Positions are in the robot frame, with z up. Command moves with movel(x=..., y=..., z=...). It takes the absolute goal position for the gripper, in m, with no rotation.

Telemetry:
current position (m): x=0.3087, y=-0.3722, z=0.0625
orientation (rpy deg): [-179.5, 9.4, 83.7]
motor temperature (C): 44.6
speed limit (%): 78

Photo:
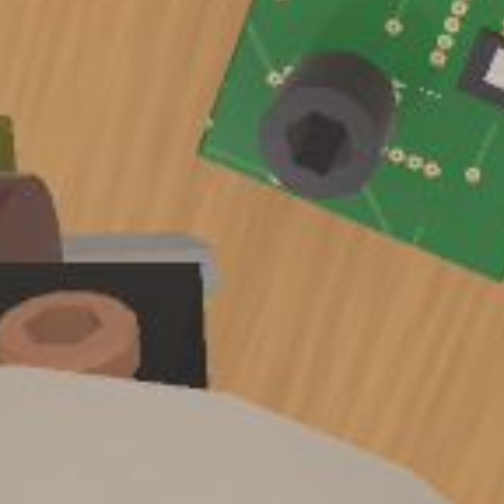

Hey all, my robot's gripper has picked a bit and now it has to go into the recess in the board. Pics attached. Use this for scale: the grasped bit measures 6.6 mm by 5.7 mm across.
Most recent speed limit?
78%

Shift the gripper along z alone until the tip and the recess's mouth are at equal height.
movel(x=0.3087, y=-0.3722, z=0.0399)

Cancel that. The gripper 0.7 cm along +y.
movel(x=0.3087, y=-0.3652, z=0.0625)
